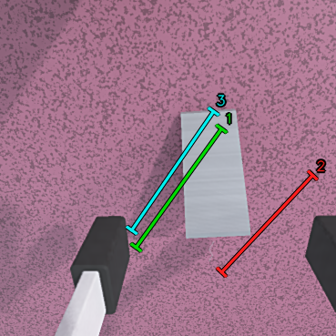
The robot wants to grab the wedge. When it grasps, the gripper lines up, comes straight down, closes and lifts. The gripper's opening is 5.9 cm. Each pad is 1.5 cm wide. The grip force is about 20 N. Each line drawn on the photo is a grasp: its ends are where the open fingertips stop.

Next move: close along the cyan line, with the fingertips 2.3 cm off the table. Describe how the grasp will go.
It slips out as the fingers close.
